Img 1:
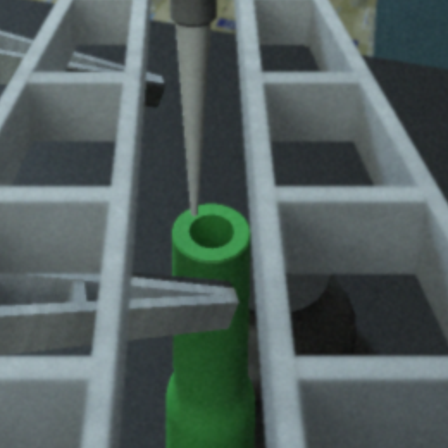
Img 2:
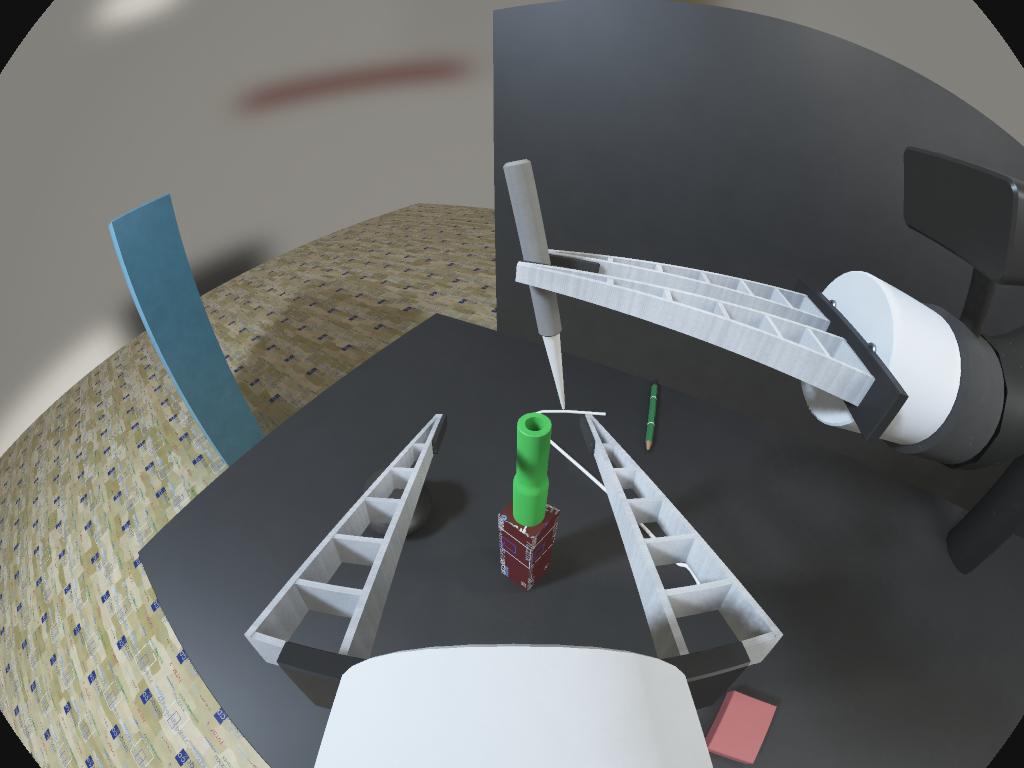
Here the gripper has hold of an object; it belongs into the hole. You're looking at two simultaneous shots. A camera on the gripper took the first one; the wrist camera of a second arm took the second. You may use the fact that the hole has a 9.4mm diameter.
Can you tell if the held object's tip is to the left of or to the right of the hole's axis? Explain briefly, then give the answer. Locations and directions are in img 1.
Bottom at (194, 214), hole at (211, 231)
Gap along the axis ≈ 15.7 mm
Pushed straight in, it lands at (194, 280)
Its miss has a component of 16.9 px to the left
Scale that way ≈ 4.97 px/mm
Offset = 16.9 / 4.97 = 3.4 mm
Answer: Left

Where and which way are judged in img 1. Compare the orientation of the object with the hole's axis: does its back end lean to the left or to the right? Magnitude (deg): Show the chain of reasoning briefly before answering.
Bottom at (194, 214)
30 mm back along its center line: (193, 60)
If it were straight, that would be at (194, 77)
The difference has a component of 1.0 px to the left
At about 5.46 px/mm, that's 1.0 / 5.46 = 0.2 mm
Its back end leans asin(0.2 / 30) = 0° that way
Answer: 0°

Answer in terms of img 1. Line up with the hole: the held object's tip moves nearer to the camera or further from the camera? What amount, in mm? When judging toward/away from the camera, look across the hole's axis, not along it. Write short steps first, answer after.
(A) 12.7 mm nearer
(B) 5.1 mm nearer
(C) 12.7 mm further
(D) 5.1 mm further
Img 1: bottom at (194, 214), hole at (211, 231)
Img 2: bottom at (563, 408), hole at (534, 423)
Let g be the gap along the axis, d the offset away from img 1's camera, and s the offset to the right in img 1
s ≈ -3.4 mm
In img 1 it looks 2.9 mm out along the axis: 0.73 g + 0.68 d + 0.01 s = 2.9
In img 2 it looks 12.0 mm across the axis (right is positive): -0.99 d + 0.16 s = 12.0
Solving: g = 15.8 mm, d = -12.7 mm
Answer: C

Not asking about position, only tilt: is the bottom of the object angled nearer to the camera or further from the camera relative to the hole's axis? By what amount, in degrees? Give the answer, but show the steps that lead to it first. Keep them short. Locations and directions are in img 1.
Bottom at (194, 214)
30 mm back along its center line: (193, 60)
If it were straight, that would be at (194, 77)
The difference has a component of 20.4 px further from the camera
At about 3.17 px/mm, that's 20.4 / 3.17 = 6.4 mm
Its back end leans asin(6.4 / 30) = 12° that way, so its bottom points nearer to the camera
Answer: Nearer, 12°
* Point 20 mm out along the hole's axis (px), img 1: (212, 150)
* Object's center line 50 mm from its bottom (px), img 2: (545, 302)
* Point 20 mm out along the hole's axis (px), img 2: (536, 391)
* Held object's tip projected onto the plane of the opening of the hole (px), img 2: (560, 433)
